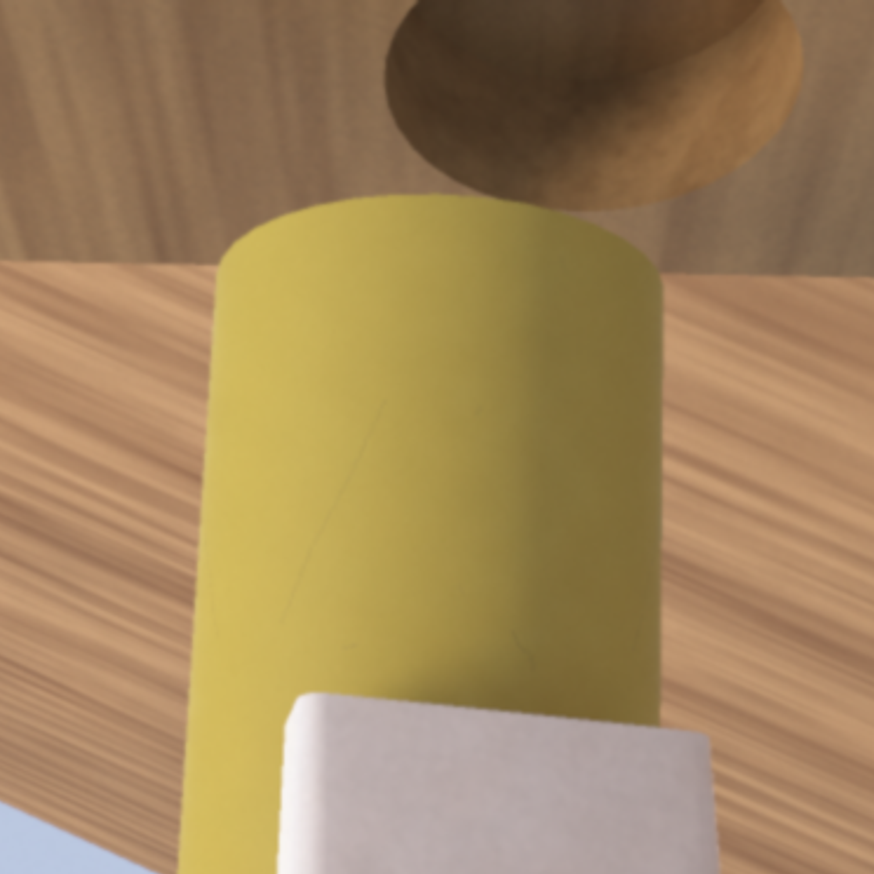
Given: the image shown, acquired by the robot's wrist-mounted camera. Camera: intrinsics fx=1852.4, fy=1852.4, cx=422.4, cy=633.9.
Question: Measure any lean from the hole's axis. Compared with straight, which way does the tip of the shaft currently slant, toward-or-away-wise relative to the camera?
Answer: Toward the camera

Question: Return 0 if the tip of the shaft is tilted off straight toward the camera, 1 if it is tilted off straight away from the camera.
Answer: 0

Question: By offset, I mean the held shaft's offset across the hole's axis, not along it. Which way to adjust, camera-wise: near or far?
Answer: Far.

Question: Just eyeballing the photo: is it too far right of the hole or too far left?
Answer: It's too far left.

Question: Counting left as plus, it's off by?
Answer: 10.4 mm

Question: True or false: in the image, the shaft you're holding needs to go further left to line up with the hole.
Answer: False
